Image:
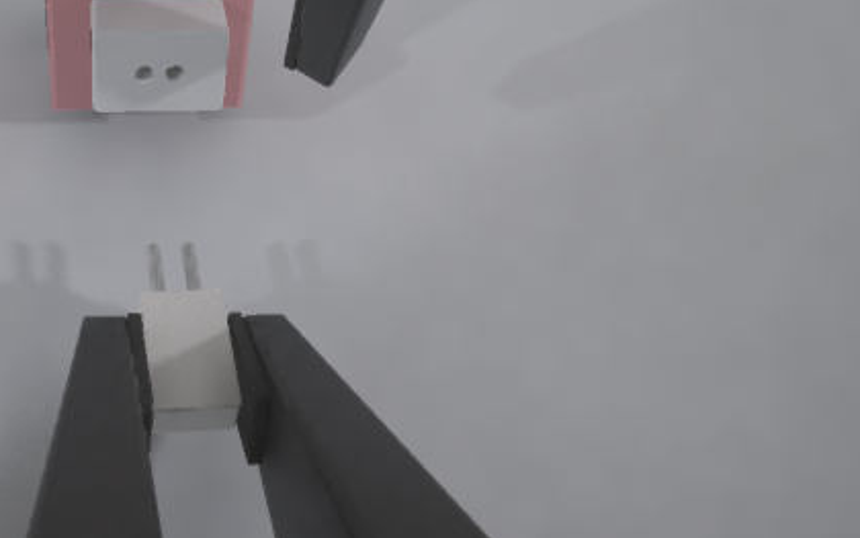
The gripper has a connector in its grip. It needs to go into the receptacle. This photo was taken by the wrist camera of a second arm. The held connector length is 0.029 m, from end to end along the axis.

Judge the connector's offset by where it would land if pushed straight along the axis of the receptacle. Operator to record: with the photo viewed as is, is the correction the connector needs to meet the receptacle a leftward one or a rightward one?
Rightward
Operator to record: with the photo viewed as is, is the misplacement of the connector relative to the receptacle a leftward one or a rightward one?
Leftward
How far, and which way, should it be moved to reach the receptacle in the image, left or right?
0.9 mm right
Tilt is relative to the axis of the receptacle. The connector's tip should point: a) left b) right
b
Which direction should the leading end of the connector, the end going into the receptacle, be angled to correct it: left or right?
right
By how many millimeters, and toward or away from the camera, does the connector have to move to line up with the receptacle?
7.0 mm toward the camera.
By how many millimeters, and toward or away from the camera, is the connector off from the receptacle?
7.0 mm away from the camera.
